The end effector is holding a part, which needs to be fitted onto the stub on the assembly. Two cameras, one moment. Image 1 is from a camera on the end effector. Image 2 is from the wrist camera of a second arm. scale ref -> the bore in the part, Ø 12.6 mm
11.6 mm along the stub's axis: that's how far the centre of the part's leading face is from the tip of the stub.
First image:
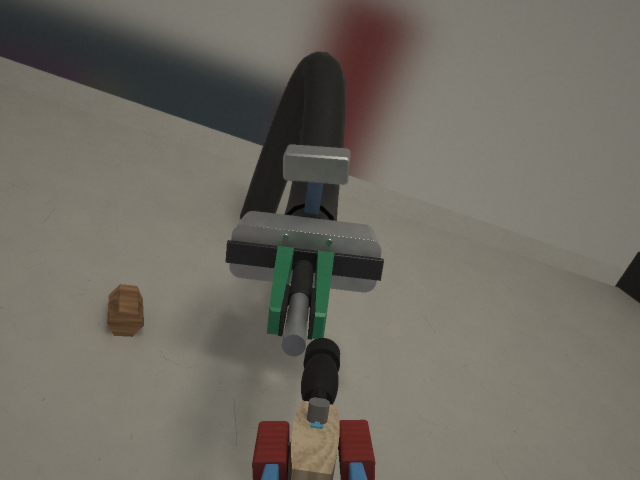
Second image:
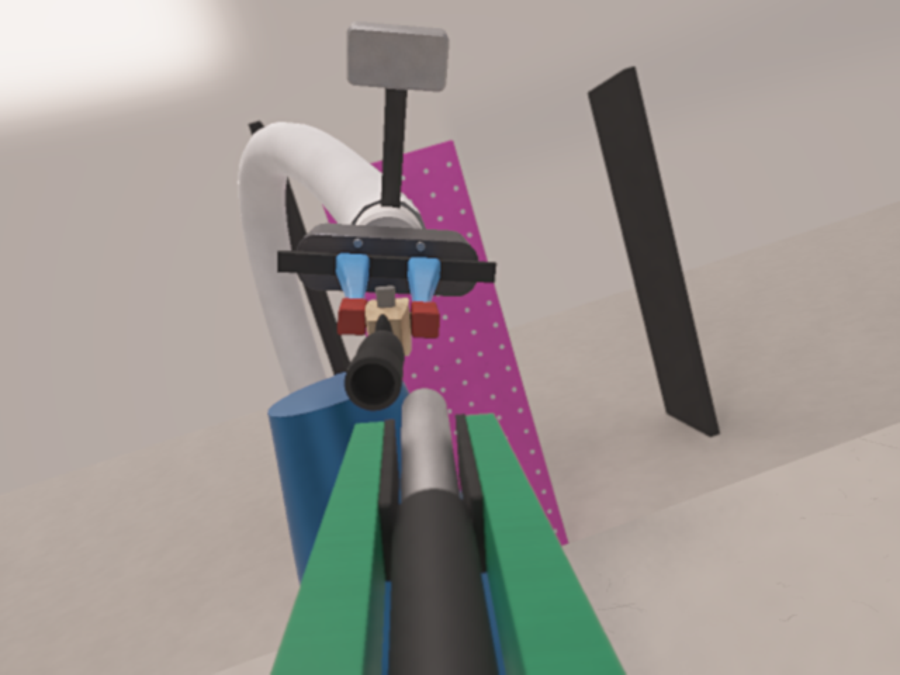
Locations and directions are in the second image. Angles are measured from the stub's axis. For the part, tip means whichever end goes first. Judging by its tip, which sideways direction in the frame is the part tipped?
Left
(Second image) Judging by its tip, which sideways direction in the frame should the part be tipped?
Right
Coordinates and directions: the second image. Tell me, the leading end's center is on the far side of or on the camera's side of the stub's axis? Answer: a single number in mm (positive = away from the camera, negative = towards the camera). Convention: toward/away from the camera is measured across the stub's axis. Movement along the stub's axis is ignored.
-2.5
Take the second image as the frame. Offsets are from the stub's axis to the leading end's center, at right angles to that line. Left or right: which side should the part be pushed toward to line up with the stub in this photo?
right
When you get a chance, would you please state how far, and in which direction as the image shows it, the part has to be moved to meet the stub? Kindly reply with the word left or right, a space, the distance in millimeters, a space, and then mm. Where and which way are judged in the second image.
right 14.3 mm
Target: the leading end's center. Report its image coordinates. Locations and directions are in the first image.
x=322, y=353
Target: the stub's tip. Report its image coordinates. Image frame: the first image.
x=293, y=345
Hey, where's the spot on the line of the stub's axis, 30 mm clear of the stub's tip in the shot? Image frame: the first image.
x=289, y=379
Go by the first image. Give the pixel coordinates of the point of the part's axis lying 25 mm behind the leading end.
x=319, y=383
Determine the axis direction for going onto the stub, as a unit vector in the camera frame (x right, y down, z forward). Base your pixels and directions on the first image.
[0.01, -0.27, 0.96]
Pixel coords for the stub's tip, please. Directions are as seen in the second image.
x=424, y=409
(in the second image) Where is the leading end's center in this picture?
x=372, y=384
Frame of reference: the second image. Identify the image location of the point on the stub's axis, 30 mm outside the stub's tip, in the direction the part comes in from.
x=421, y=373
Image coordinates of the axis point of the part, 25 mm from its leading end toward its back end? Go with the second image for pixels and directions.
x=380, y=357
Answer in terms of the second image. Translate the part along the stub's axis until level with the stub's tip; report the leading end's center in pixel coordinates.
x=370, y=399
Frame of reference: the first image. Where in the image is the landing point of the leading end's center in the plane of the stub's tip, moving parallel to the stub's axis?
x=322, y=341
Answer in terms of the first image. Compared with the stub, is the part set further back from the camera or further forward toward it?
Further forward
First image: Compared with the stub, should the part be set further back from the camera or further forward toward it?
Further back
